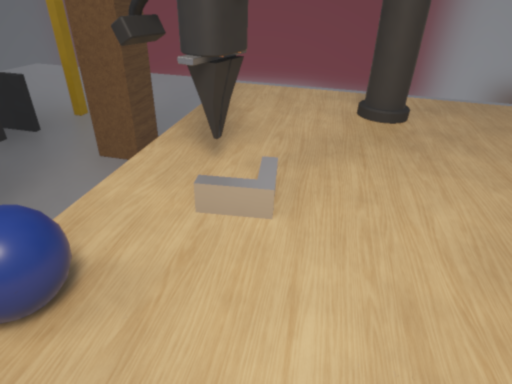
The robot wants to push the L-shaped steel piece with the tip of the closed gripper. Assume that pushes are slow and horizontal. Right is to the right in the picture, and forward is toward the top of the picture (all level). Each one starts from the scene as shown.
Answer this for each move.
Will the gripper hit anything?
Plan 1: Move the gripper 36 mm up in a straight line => No
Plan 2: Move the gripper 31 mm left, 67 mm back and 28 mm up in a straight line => No
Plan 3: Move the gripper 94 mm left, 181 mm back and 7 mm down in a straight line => Yes
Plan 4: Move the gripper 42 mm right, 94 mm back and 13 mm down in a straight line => Yes
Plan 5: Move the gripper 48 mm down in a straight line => Yes
